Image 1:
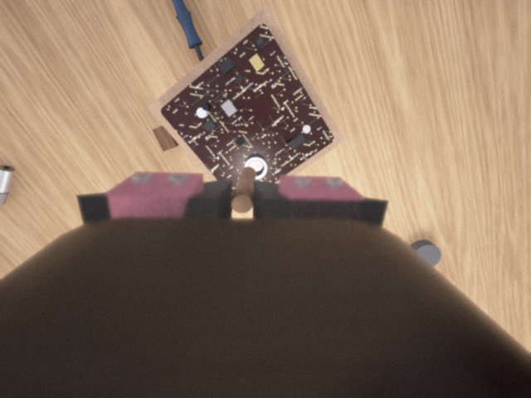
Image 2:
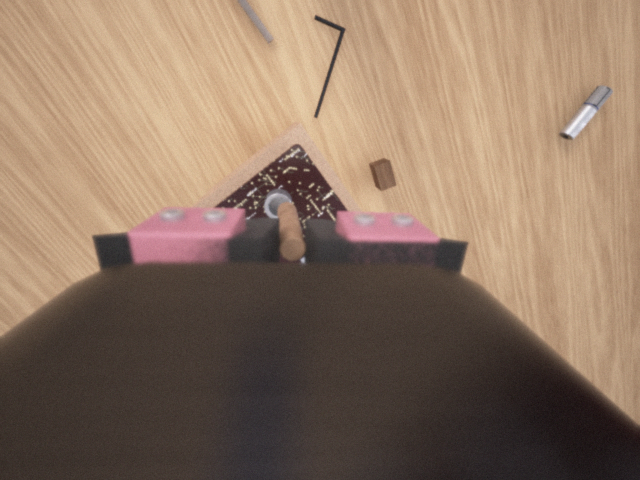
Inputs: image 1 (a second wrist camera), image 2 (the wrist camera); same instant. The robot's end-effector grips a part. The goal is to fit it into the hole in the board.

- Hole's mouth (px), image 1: (255, 168)
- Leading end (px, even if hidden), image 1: (248, 173)
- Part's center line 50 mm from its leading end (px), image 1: (241, 203)
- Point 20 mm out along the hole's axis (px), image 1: (256, 176)
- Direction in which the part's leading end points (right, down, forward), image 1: [0.00, -0.36, 0.93]
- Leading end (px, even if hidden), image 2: (286, 210)
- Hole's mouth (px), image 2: (278, 207)
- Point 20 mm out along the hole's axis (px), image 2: (277, 218)
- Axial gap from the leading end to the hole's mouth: 9.9 mm
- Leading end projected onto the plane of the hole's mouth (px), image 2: (286, 205)
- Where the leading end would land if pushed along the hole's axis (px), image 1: (248, 169)

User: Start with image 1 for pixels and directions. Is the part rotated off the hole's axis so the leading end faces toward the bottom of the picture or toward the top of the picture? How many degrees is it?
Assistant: 0°

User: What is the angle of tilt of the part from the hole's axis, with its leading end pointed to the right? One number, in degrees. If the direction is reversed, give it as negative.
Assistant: 3

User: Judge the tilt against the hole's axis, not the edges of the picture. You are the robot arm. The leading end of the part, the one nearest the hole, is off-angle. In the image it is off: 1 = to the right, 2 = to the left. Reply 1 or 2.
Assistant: 1
